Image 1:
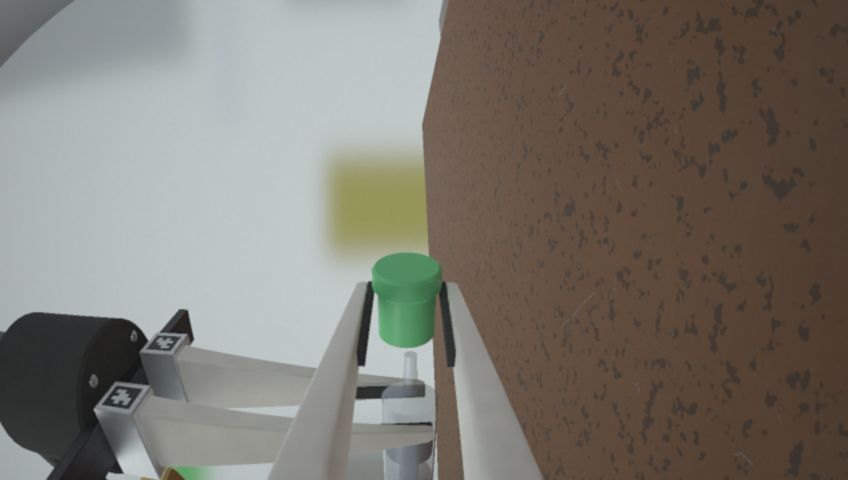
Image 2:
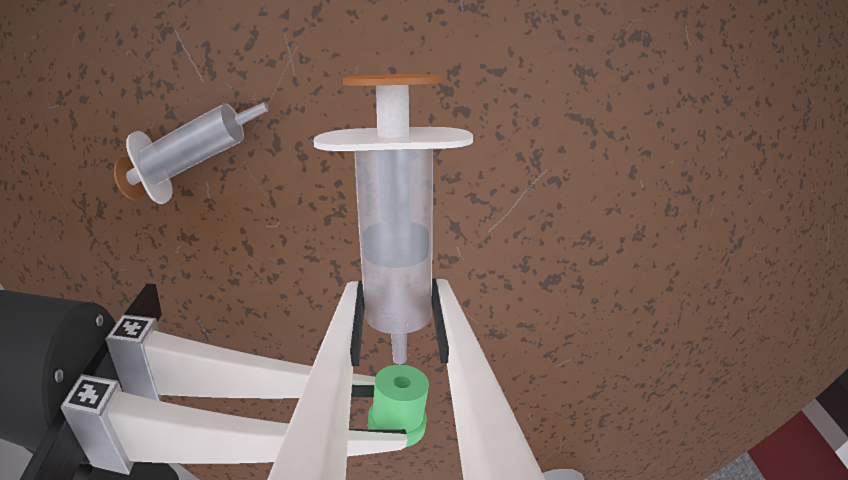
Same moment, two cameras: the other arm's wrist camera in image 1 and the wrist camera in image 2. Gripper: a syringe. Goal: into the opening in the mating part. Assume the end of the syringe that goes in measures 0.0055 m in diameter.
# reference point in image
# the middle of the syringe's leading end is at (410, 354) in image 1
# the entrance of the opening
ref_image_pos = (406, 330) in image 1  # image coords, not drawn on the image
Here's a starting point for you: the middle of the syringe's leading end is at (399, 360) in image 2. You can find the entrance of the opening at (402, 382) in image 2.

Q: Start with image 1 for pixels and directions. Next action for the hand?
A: Swing the syringe's rear end 7° away from the camera, pivoting on its tip. Move the syringe 1.4 mm left and 1.4 mm away from the camera. Then push it straight in.

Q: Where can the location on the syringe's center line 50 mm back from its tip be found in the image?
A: (409, 456)

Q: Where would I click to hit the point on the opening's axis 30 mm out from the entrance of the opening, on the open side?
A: (406, 395)

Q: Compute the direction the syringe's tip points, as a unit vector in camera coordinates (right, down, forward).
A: [0.01, -0.95, -0.30]

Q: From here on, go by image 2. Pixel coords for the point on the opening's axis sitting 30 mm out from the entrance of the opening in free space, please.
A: (411, 309)

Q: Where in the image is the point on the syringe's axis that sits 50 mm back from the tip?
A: (395, 218)

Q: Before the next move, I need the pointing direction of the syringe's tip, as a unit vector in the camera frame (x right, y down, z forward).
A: [0.01, 0.91, 0.42]

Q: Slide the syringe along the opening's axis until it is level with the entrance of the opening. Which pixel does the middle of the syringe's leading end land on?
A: (397, 379)

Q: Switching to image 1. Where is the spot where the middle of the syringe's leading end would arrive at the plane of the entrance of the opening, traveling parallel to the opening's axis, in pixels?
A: (410, 333)
